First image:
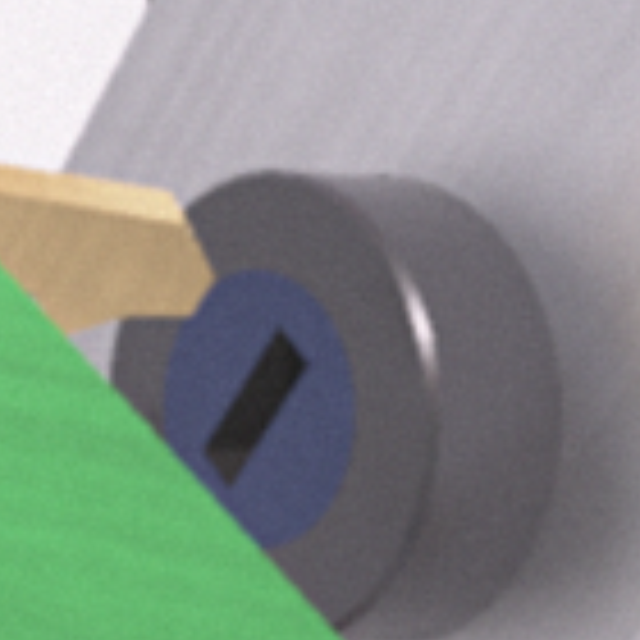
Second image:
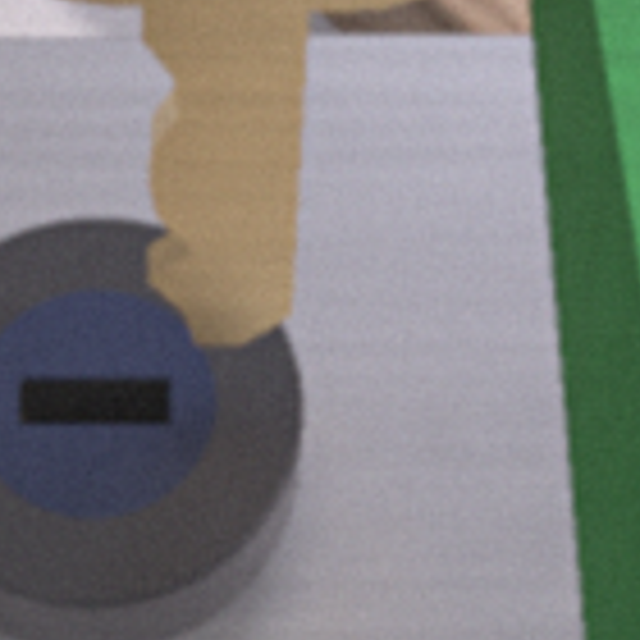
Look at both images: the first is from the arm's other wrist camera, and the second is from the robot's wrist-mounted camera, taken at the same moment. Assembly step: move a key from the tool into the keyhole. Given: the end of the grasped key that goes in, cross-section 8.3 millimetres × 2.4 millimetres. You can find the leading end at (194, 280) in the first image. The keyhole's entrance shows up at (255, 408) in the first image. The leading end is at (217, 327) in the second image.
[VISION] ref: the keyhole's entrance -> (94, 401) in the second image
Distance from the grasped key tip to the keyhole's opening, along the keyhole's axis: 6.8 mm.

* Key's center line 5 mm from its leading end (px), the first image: (103, 265)
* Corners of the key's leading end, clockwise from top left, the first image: (198, 246), (214, 278), (190, 315), (175, 283)
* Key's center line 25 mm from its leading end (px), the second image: (224, 34)
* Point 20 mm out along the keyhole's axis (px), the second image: (83, 247)
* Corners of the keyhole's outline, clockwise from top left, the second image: (19, 378), (170, 377), (170, 425), (18, 426)
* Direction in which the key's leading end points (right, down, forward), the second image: [-0.01, 0.71, 0.71]
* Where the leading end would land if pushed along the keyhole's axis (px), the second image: (216, 377)
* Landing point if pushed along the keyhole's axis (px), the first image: (305, 283)
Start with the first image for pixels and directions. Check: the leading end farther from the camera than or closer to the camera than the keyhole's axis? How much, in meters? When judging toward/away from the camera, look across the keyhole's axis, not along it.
Closer, 0.0036 m
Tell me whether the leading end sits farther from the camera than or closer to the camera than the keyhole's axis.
Closer
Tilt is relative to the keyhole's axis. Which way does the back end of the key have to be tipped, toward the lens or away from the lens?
Toward the lens
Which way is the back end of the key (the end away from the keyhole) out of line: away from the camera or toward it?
Away from the camera
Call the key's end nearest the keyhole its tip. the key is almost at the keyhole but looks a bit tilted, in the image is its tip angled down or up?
its tip is angled down.
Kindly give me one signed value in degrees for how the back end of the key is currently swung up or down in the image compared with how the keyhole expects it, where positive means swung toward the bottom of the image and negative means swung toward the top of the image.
-7.2°
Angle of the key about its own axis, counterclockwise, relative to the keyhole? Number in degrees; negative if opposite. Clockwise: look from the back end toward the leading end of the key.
-1.8
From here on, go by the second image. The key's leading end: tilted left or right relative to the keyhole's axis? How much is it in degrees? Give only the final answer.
Left, 0.6 degrees
